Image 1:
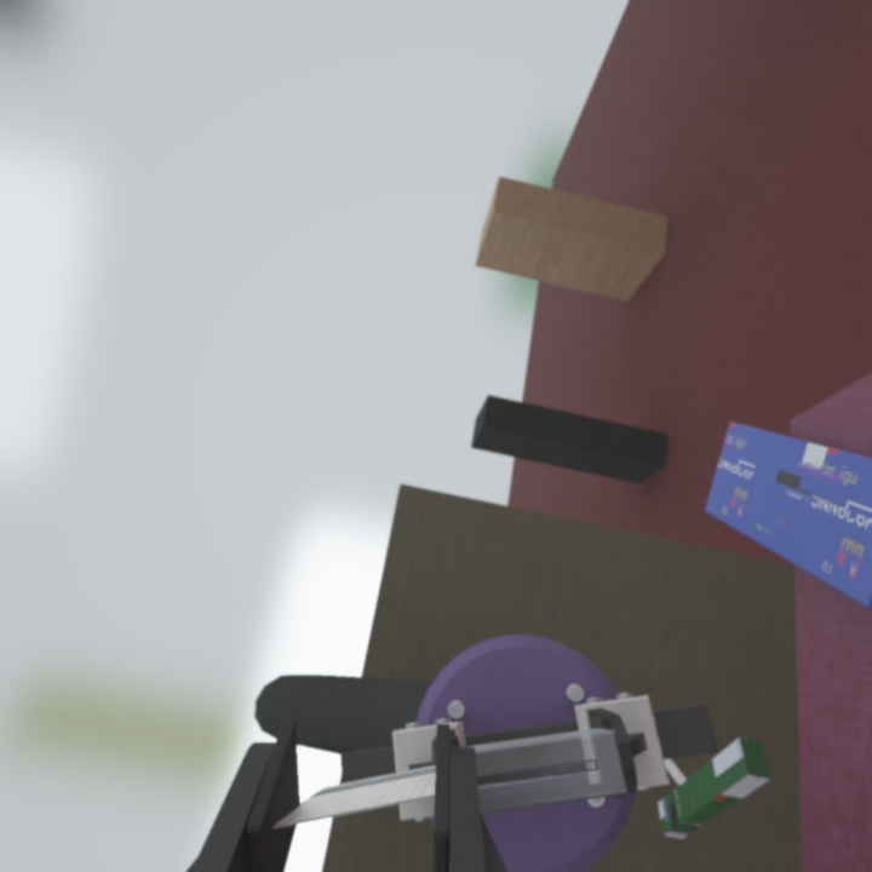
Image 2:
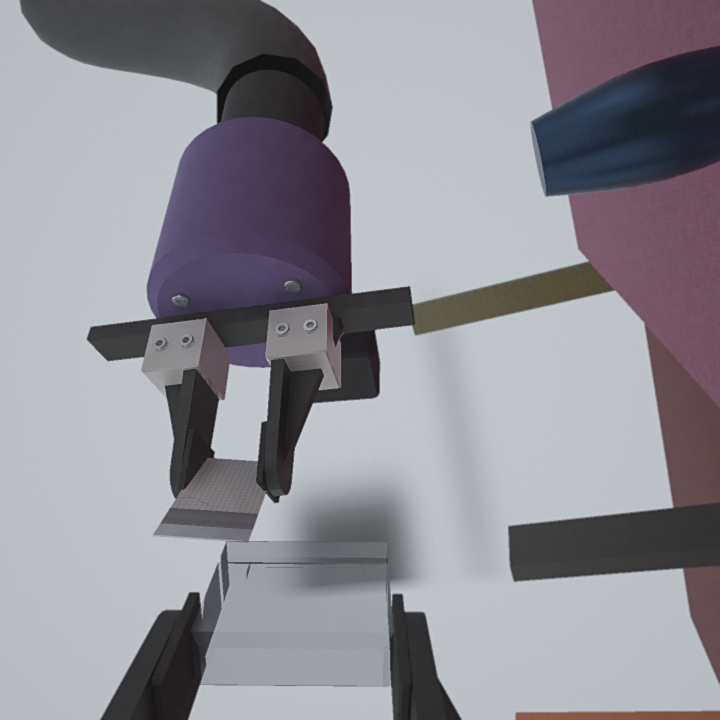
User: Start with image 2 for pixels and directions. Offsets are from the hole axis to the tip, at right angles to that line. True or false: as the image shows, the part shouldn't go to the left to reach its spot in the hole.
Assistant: True
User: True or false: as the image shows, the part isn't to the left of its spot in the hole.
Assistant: False
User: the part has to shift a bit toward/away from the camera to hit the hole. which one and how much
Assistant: toward, 10.6 mm
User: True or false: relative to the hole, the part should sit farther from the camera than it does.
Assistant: False
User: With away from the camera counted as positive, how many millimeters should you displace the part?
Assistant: -10.6 mm
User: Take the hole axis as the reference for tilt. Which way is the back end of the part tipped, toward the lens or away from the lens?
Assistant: Toward the lens
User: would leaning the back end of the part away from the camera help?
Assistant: yes
